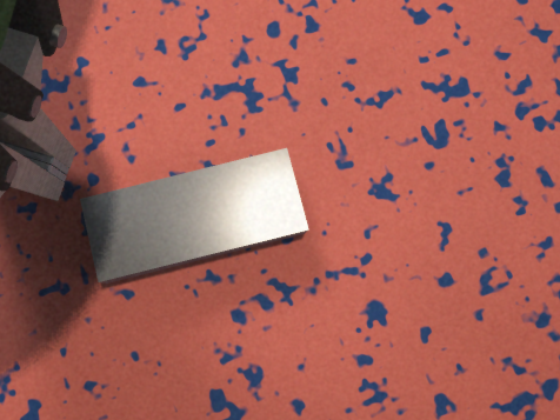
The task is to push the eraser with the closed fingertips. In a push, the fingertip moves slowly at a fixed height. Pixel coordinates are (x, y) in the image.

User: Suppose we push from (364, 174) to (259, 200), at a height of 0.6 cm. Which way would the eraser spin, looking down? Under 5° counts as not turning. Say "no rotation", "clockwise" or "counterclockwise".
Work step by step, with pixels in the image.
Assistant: In the image, it goes mostly left.
The center of mass is at (195, 216).
The push's line passes through the center of mass.
Pushing left, through the center of mass, slides it with almost no turn.
Answer: no rotation
